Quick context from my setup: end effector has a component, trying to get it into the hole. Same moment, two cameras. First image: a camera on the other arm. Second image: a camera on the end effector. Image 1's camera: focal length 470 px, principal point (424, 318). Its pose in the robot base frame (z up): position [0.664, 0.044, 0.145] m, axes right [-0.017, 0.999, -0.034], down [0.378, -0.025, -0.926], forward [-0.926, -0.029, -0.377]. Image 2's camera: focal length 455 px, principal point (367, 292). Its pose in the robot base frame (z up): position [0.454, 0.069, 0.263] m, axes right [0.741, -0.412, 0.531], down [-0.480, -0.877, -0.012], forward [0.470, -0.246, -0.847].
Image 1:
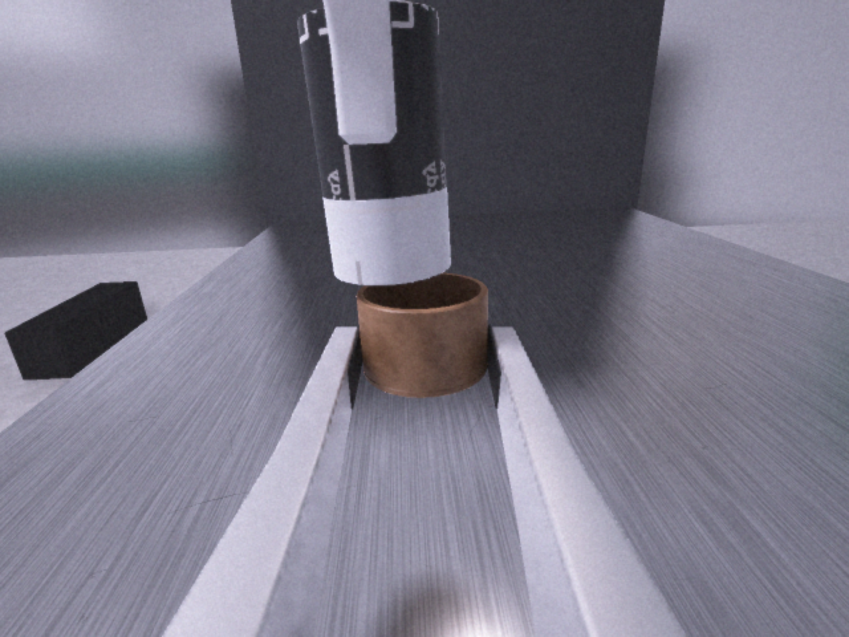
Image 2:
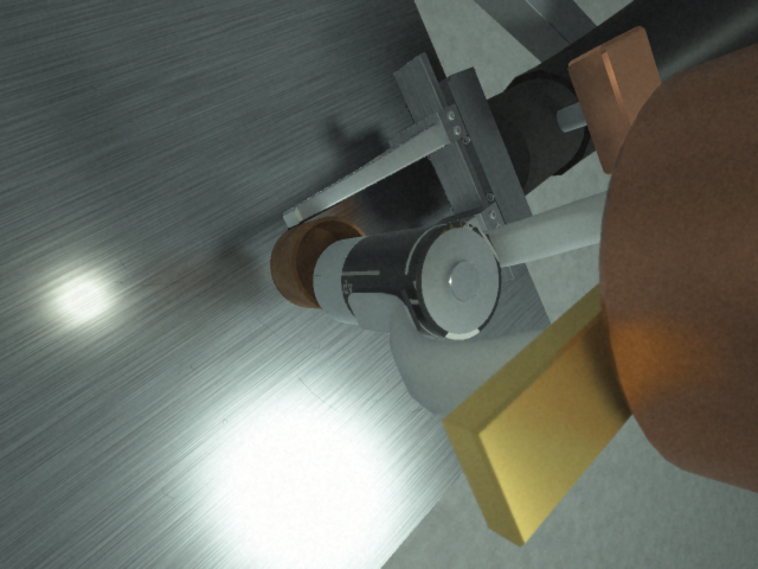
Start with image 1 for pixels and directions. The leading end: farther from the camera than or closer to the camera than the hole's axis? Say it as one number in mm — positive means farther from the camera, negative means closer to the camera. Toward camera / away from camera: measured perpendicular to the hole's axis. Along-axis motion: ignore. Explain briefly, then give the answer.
Image 1: leading end at (393, 267), hole at (422, 289)
Image 2: leading end at (350, 281), hole at (335, 263)
Let g be the gap along the axis, d the offset away from image 1's camera, and s the offset to the right in image 1
s ≈ -7.9 mm
In image 1 it looks 6.5 mm out along the axis: 0.95 g + 0.3 d + 0.01 s = 6.5
In image 2 it looks 5.0 mm out along the axis: 0.46 g - 0.81 d - 0.37 s = 5.0
Solving: g = 6.6 mm, d = 1.2 mm
So: 1.2

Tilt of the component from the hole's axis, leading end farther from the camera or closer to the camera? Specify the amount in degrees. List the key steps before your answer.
If it were straight, the component would be seen about 75° from end-on
It's seen about 74° from end-on
Its rear end leans 75 - 74 = 1° closer to the camera, so its leading end points farther from the camera
So: 1° farther
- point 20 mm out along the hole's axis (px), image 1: (418, 219)
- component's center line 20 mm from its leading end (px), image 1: (385, 195)
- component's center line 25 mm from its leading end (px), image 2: (387, 281)
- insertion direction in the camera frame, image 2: [-0.52, 0.00, 0.86]
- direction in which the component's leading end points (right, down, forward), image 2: [-0.54, -0.02, 0.84]
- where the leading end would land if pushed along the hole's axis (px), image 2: (342, 281)
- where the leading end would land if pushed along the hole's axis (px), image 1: (394, 289)

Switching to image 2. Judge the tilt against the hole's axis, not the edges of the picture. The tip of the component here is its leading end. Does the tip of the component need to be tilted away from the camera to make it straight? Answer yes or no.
yes
